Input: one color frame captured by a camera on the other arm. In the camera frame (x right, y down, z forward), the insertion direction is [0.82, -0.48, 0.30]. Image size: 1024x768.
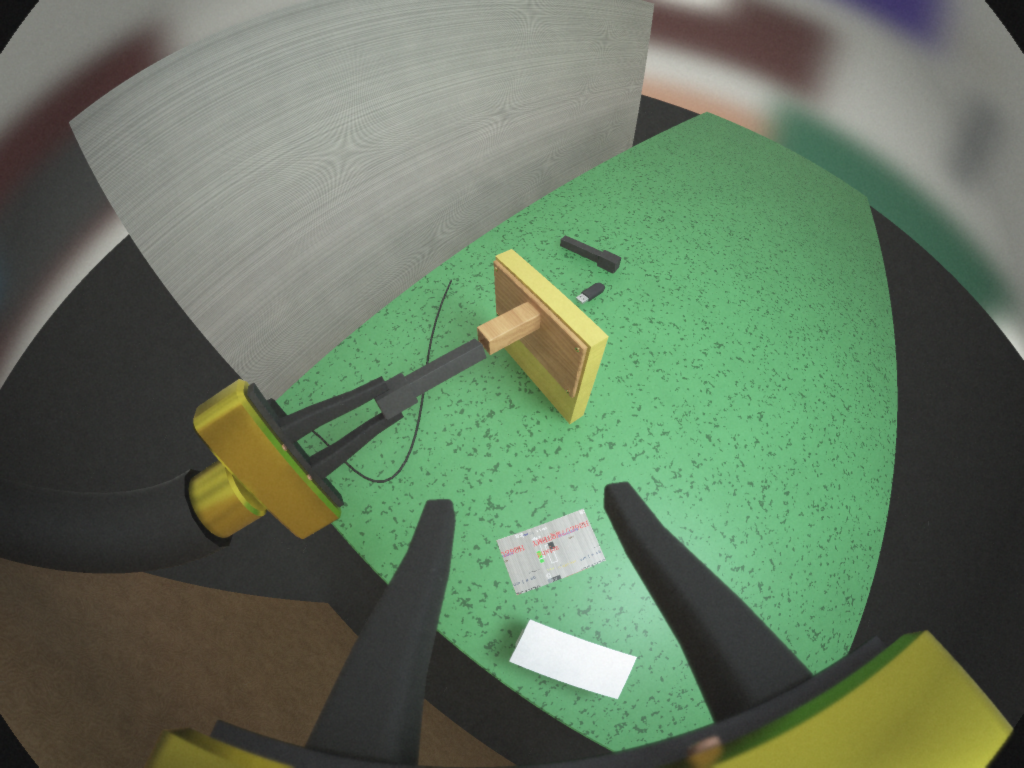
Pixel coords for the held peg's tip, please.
[480, 348]

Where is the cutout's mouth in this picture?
[483, 341]

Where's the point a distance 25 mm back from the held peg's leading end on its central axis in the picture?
[453, 362]

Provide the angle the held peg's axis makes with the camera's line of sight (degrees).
74°

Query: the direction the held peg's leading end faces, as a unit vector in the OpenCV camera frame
[0.82, -0.48, 0.30]

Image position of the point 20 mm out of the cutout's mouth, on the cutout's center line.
[462, 352]

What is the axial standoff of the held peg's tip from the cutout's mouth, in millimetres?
6 mm

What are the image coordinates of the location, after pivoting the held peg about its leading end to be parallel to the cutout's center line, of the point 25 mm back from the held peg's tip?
[453, 362]

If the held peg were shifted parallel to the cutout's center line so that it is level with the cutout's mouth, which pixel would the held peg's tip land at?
[486, 344]

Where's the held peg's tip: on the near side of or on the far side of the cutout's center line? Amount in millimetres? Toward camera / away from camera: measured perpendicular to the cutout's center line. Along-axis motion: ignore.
Hard to tell from this view: somewhere between 4 mm to the near side and 8 mm to the far side. A closer look or another angle would help.

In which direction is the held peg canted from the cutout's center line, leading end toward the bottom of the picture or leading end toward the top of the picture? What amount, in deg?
0°

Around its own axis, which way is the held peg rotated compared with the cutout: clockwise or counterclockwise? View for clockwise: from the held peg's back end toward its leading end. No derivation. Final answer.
counterclockwise

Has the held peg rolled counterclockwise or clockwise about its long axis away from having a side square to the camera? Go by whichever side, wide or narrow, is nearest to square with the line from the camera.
clockwise
